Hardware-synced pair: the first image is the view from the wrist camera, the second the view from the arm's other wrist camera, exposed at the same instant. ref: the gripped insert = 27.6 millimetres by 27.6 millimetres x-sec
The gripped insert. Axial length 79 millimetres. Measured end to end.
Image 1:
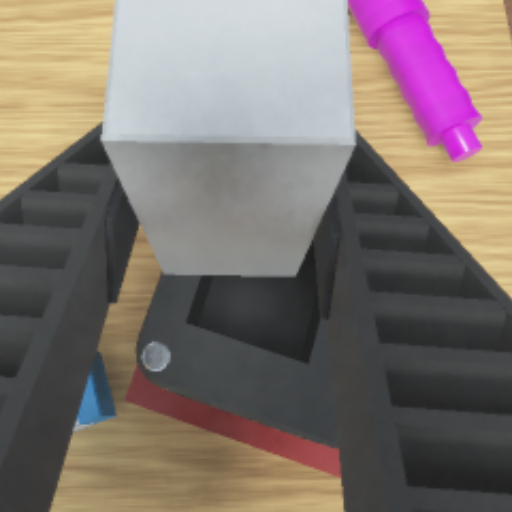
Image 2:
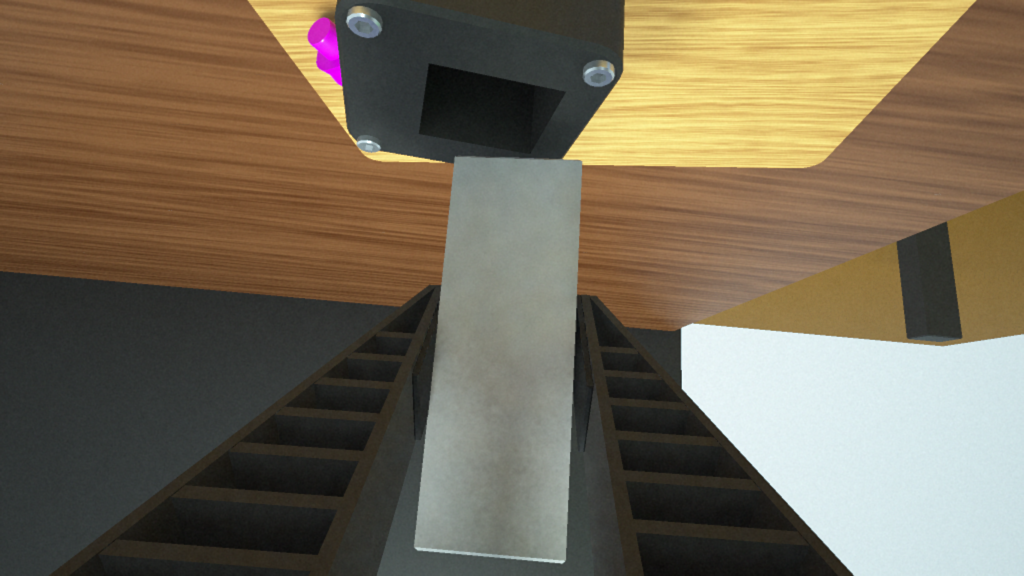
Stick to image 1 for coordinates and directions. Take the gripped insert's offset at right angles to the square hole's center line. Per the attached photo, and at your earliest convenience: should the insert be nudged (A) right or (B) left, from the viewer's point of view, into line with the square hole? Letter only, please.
A
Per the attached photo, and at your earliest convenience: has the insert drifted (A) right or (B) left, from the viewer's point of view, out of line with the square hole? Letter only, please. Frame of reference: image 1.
B
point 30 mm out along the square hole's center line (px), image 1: (272, 252)
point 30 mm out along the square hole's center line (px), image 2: (474, 242)
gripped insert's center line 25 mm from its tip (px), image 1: (230, 176)
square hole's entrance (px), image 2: (486, 114)
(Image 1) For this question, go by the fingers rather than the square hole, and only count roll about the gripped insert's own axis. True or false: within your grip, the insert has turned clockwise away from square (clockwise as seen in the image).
False
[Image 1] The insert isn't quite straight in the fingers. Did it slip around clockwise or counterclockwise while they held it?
It slipped around counterclockwise, 3 degrees.
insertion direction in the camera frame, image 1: [0.00, 0.40, 0.92]
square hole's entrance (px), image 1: (265, 281)
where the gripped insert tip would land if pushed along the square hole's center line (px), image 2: (523, 144)
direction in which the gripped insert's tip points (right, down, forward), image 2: [0.07, -0.97, 0.24]
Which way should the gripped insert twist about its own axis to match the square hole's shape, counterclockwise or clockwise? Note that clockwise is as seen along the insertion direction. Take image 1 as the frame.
clockwise
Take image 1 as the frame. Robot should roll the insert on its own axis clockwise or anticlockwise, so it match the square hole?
clockwise
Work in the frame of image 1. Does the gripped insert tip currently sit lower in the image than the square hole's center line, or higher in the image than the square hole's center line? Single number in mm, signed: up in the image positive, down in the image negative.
+13
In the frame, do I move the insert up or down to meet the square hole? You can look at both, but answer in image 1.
down
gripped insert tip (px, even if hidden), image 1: (230, 212)
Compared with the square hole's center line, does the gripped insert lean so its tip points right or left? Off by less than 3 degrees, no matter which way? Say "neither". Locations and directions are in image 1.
neither
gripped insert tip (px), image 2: (521, 184)
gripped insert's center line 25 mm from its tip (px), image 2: (513, 284)
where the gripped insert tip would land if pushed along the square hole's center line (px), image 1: (230, 224)
